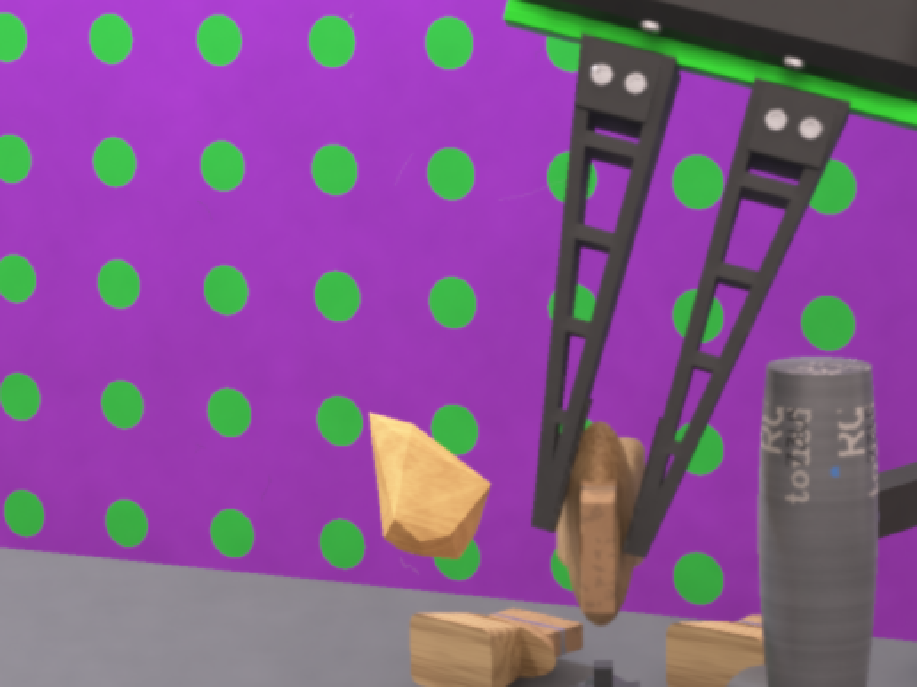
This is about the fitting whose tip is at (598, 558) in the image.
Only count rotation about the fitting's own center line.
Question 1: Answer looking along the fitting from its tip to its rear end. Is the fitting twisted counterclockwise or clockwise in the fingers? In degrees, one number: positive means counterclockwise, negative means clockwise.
14
